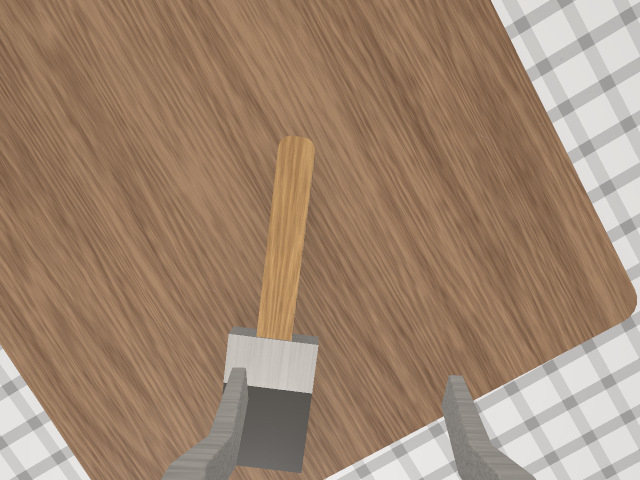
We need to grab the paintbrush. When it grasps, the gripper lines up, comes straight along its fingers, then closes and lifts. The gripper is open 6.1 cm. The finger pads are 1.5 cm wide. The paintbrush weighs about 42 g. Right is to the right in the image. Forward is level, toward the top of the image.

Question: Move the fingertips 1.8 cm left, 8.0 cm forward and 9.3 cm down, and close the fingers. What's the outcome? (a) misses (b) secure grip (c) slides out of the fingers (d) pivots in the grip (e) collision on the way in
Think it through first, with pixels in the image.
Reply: Open fingertips: [237, 147] and [361, 152]
Their height above the table: 0.9 cm
Way in: clear.
The fingers overlap it by 0.6 cm from their tips.
Width at the pads: 1.8 cm
Once gripped, the pads press on it head-on.
Weight: about 42 g
Center of mass: [274, 337]
The pads can hold that.
Answer: b
